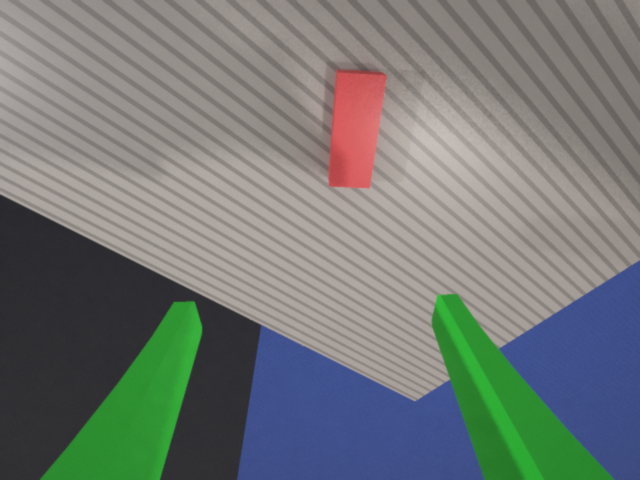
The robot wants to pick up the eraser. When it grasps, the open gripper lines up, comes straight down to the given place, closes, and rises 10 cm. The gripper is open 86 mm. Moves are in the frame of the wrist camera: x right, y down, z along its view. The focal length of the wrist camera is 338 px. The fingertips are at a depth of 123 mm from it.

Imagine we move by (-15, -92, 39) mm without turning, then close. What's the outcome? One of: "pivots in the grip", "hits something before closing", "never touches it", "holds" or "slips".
hits something before closing

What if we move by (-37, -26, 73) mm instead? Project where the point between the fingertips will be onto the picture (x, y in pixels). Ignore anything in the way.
(254, 239)

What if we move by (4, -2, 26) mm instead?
(327, 293)
